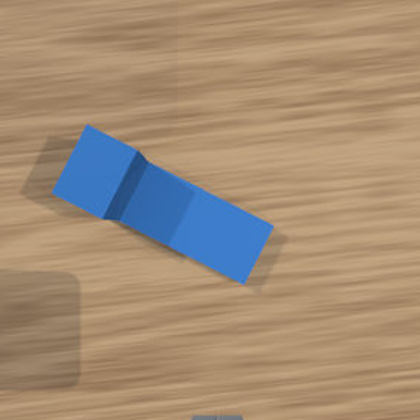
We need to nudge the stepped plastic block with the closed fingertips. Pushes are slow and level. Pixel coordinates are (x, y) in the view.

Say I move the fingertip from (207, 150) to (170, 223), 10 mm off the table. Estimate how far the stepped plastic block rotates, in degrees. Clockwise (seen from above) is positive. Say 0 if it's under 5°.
34

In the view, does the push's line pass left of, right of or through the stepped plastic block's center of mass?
Right of it

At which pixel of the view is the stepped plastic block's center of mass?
(148, 198)

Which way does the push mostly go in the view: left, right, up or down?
down
